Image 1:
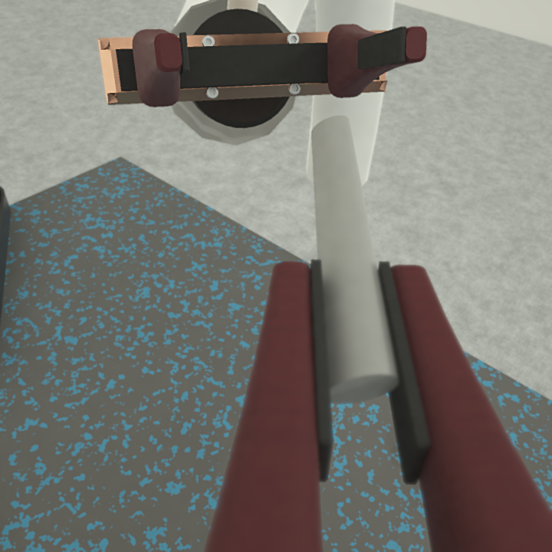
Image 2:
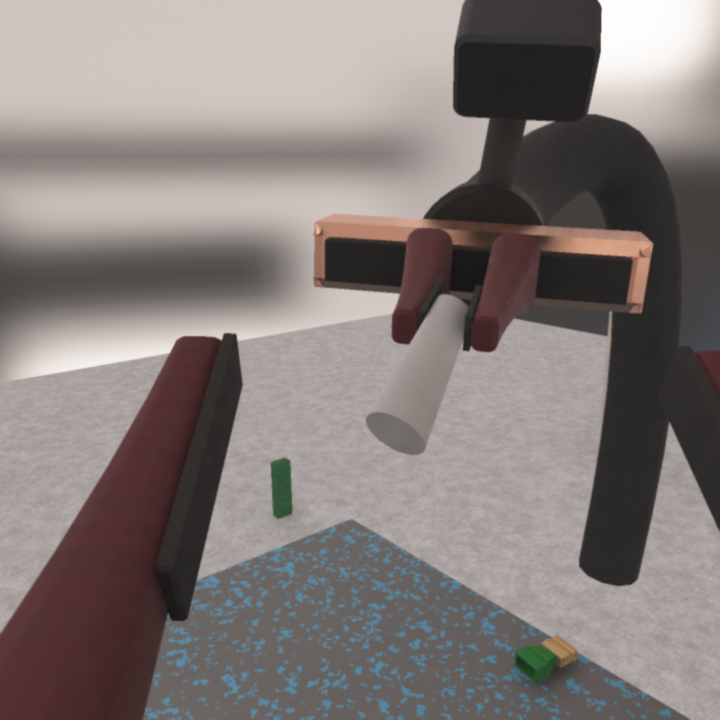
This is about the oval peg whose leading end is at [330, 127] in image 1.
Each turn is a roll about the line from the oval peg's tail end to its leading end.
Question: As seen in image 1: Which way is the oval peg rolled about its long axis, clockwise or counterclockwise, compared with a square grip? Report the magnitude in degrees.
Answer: Counterclockwise, 26 degrees
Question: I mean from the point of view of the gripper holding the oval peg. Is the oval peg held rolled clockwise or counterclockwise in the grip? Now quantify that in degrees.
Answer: Counterclockwise, 26 degrees
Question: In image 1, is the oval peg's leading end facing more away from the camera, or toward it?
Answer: Away
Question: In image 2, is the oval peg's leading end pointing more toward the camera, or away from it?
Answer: Toward
